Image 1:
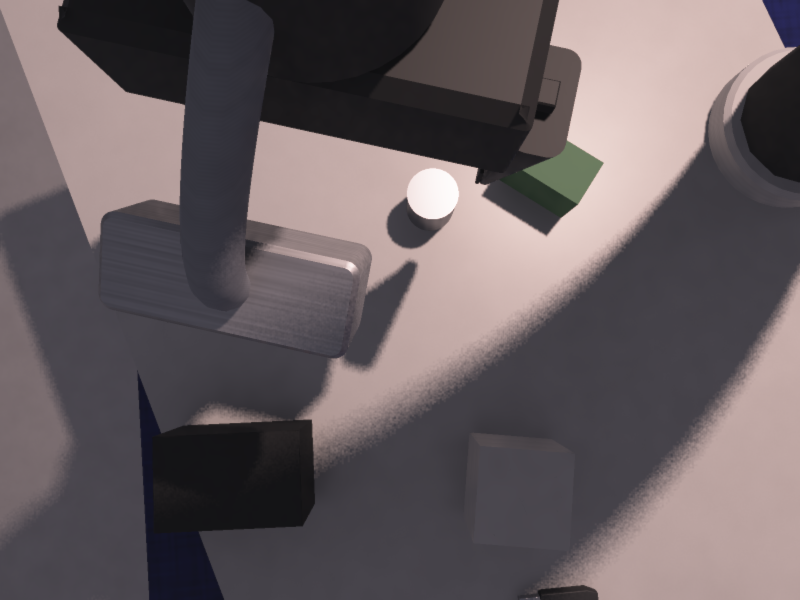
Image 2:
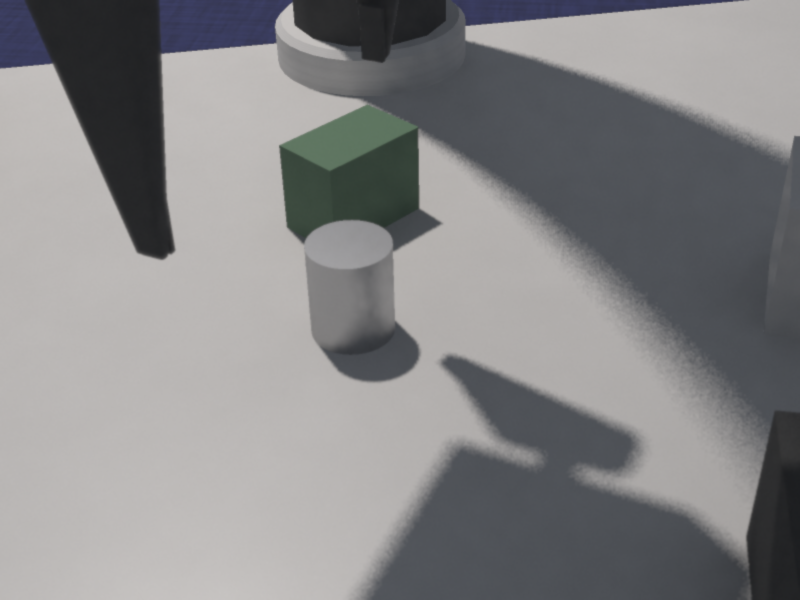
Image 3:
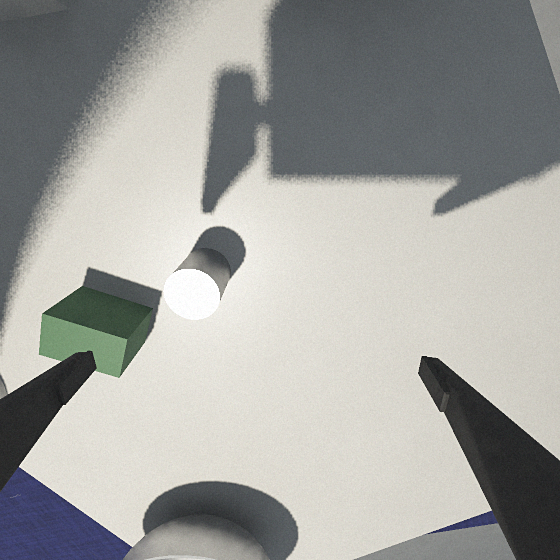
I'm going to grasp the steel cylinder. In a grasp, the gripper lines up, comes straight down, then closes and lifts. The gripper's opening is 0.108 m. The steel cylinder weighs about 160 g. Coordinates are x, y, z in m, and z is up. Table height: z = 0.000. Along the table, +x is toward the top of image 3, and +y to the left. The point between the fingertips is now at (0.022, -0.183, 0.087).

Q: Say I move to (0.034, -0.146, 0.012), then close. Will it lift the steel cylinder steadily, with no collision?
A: No

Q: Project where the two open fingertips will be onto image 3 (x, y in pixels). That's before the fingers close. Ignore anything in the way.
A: (99, 253) and (299, 255)

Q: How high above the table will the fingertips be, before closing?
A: 0.012 m
